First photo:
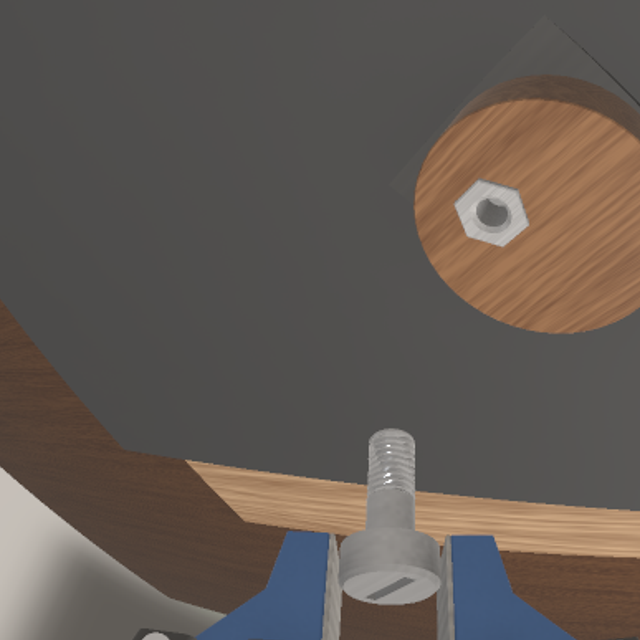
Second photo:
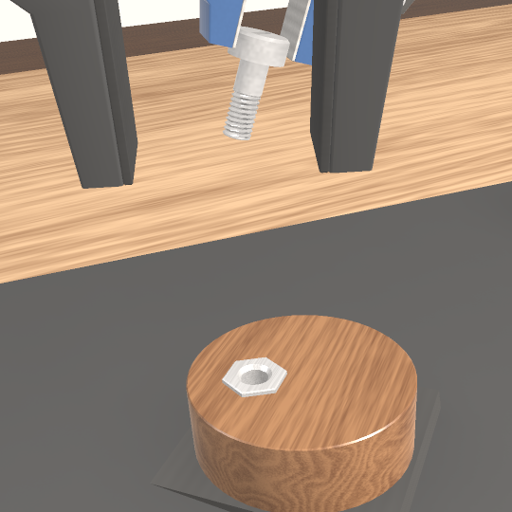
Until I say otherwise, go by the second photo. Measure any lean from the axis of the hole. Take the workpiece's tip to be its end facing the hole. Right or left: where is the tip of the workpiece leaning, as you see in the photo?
left
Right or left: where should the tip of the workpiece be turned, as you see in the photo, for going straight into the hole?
right
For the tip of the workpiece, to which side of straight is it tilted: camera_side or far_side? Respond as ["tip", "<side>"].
["tip", "camera_side"]
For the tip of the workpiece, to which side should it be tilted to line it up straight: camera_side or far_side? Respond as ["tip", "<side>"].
["tip", "far_side"]
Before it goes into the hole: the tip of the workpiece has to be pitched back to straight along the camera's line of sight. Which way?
Away from the lens
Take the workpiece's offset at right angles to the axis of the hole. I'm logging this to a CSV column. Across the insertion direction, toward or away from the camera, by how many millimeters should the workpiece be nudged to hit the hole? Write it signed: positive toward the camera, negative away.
-0.9
